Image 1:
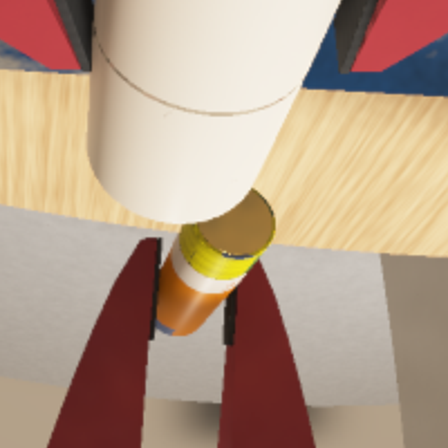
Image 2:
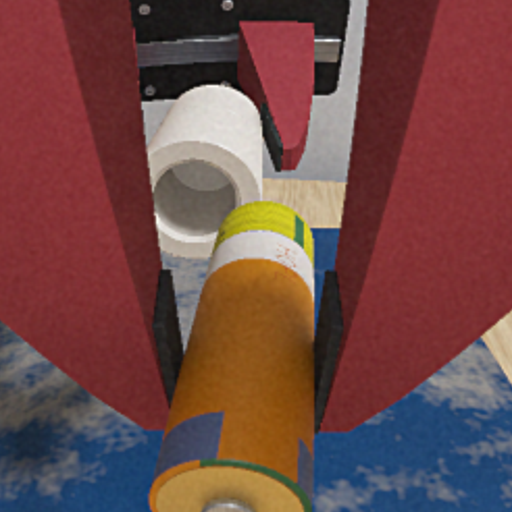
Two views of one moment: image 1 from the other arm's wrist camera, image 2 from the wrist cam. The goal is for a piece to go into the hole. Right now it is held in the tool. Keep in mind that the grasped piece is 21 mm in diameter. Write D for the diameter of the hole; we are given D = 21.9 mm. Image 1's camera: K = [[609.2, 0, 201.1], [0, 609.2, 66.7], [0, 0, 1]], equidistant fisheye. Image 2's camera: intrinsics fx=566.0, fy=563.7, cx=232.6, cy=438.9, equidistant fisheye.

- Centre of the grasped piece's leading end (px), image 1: (234, 218)
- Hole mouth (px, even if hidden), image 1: (173, 145)
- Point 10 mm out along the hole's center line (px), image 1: (167, 171)
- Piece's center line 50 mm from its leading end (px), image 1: (189, 288)
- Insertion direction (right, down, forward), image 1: [0.18, -0.65, -0.74]
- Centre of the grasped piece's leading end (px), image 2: (264, 243)
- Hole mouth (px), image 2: (193, 202)
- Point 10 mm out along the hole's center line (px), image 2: (189, 218)
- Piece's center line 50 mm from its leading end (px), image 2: (244, 403)
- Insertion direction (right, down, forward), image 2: [0.05, -0.74, 0.67]
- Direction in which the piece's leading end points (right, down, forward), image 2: [0.10, -0.74, 0.66]
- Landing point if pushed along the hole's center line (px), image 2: (265, 197)
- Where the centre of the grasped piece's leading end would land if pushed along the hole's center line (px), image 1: (262, 162)

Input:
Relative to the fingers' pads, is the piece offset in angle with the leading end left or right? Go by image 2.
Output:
Right

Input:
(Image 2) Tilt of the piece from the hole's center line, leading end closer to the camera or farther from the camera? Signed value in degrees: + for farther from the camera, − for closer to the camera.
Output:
-0.7

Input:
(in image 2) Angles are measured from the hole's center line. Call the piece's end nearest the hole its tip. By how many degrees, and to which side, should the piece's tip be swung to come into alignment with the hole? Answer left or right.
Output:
3.2 degrees, left

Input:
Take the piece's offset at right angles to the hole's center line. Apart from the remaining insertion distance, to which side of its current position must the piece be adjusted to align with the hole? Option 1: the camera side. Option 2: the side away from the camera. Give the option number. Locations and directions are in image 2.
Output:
2

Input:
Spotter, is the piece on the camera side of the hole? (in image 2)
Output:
Yes

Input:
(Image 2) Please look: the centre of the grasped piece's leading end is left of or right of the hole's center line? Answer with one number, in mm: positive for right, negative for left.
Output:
+17.9

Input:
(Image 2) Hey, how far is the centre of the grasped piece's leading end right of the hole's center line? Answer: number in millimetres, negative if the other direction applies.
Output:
+17.9
